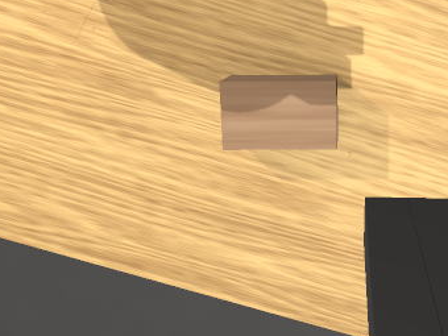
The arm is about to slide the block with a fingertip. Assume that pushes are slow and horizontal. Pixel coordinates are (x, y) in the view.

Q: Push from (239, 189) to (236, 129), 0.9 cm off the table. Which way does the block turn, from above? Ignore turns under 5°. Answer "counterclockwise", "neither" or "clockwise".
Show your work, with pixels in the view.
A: In the view, it goes mostly up.
The center of mass is at (281, 111).
The push's line passes left of the center of mass.
Pushing up, left of the center of mass, turns it clockwise.
Answer: clockwise
